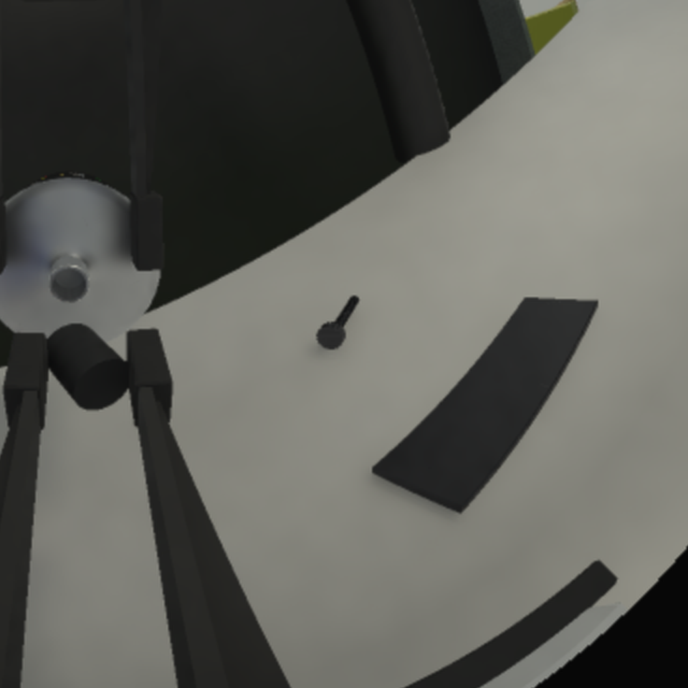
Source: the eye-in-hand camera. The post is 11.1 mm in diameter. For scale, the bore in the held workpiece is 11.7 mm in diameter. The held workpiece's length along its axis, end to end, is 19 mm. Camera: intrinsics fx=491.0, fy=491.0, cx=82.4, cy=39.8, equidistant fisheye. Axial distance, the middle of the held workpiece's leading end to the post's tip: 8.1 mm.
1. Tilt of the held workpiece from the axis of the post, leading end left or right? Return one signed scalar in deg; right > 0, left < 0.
-26
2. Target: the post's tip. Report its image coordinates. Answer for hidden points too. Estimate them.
(69, 284)
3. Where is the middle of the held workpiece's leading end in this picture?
(68, 347)
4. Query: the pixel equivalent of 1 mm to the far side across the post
3.4
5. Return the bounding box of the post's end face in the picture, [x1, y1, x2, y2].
[48, 265, 89, 303]
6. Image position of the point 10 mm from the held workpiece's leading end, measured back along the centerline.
(86, 367)
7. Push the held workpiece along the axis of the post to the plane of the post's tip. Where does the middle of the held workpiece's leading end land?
(68, 336)
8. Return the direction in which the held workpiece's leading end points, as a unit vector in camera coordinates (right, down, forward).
[-0.46, 0.01, 0.89]
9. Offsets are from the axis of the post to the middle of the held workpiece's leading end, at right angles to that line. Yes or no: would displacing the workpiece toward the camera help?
Yes
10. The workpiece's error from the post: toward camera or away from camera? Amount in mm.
Away from camera, 15.8 mm.
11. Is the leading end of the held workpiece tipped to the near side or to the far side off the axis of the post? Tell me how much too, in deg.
near side, 12°
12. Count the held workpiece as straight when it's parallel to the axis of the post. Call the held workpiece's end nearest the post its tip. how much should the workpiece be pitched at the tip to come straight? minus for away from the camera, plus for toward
-12°
